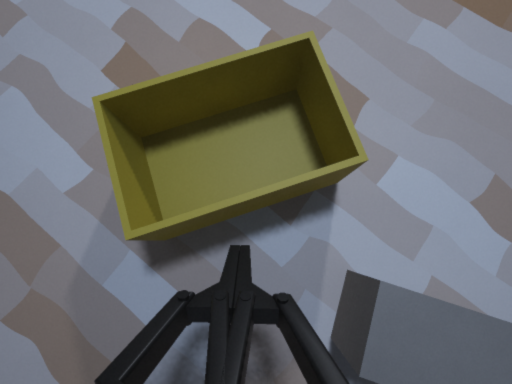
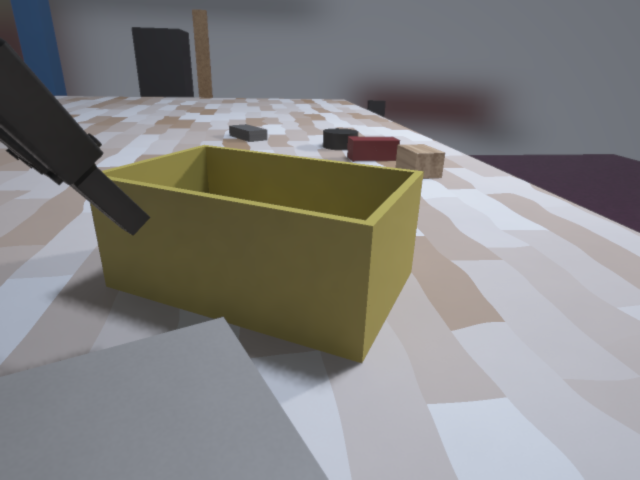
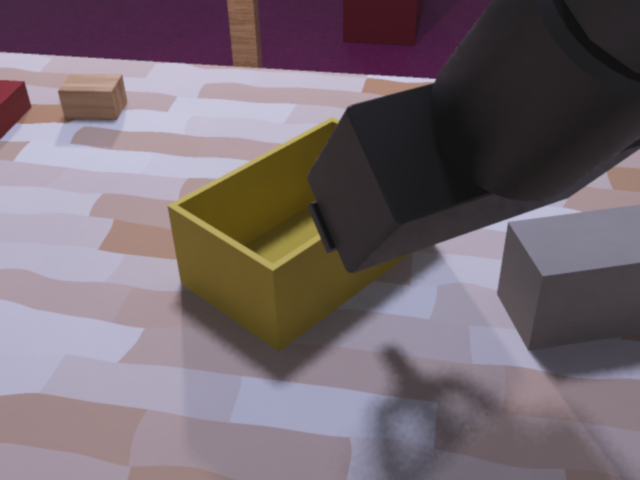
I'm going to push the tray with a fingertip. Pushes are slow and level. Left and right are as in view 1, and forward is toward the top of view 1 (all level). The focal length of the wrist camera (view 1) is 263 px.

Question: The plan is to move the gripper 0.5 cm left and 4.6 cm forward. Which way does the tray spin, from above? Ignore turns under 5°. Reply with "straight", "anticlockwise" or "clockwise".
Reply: straight

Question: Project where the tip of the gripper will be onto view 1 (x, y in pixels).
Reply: [233, 169]

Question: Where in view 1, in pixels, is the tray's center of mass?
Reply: [232, 149]

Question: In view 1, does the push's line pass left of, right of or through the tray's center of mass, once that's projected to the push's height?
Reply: Through it

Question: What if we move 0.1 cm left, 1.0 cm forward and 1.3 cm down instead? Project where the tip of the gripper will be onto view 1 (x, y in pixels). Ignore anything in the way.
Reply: [240, 233]

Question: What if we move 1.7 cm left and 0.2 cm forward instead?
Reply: [209, 248]

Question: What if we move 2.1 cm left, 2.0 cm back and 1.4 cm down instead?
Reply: [205, 286]
